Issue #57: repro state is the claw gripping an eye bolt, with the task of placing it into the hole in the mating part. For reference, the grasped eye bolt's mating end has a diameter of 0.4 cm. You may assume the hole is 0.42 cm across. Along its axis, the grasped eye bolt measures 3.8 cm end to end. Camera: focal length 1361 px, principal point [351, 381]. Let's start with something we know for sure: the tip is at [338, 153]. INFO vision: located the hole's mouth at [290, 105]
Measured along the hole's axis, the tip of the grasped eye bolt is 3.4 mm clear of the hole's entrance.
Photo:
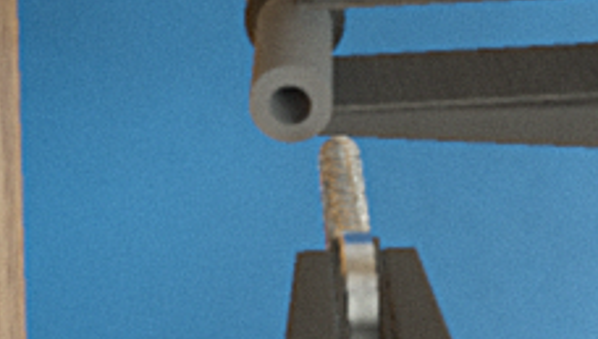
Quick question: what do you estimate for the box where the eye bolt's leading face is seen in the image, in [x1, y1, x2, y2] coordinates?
[318, 135, 358, 171]

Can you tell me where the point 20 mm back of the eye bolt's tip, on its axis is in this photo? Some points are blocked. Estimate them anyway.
[350, 259]

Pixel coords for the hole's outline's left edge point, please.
[268, 104]

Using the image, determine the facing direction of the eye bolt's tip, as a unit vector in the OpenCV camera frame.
[-0.06, -0.58, 0.81]

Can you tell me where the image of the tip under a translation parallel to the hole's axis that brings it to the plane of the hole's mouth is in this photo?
[338, 137]

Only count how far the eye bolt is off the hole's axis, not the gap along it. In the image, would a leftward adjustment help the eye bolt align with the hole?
Yes

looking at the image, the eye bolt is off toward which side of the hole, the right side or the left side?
the right side

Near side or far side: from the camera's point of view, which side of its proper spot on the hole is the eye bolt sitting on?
Far side

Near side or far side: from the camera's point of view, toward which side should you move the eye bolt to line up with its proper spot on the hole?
Near side

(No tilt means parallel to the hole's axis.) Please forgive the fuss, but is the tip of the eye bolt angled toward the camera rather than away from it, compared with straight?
No

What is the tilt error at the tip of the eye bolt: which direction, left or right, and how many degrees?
Left, 2.4°

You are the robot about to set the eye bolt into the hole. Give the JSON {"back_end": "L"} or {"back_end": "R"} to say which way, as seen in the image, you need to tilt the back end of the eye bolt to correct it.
{"back_end": "L"}

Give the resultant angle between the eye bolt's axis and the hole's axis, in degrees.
3.2
